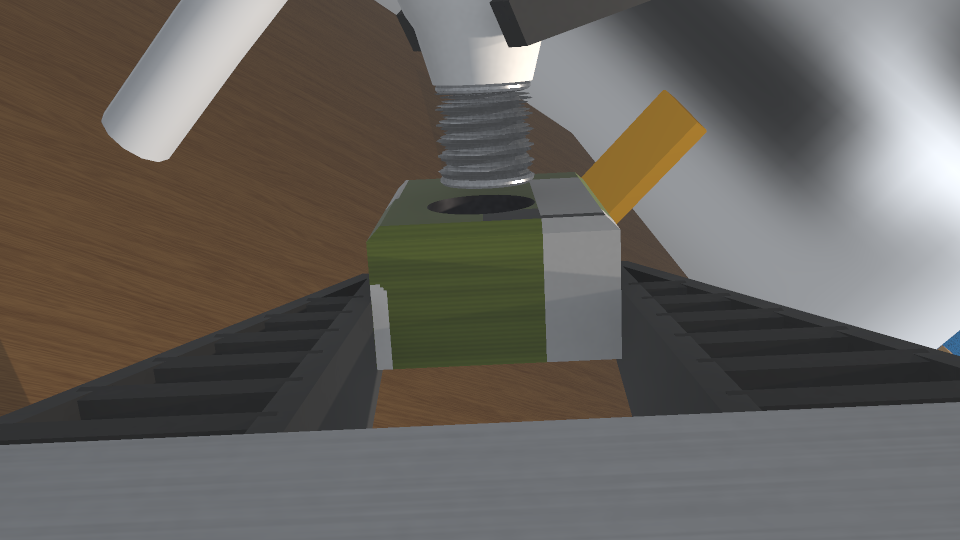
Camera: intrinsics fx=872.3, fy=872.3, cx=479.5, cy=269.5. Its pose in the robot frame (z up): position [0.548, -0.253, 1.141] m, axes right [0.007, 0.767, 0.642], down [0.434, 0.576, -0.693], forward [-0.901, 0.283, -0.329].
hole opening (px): (481, 204)
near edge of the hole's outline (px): (481, 214)
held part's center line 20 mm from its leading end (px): (479, 12)
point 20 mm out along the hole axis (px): (472, 31)
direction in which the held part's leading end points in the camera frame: [0.05, 0.97, 0.25]
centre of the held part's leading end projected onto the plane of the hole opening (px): (488, 198)
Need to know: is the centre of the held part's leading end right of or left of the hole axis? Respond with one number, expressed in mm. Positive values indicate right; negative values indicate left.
+0.9
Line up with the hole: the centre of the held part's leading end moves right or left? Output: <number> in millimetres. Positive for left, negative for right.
+0.9
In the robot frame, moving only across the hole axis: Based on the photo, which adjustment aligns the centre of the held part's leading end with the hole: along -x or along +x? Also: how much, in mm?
+x, 3.6 mm
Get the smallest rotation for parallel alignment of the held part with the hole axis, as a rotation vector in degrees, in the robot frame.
[0, 0, 0]
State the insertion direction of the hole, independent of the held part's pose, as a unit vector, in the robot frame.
[0.20, 0.67, -0.72]
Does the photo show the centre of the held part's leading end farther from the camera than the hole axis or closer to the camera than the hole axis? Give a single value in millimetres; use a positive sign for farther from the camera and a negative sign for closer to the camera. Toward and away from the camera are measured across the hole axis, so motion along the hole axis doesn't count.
+3.7
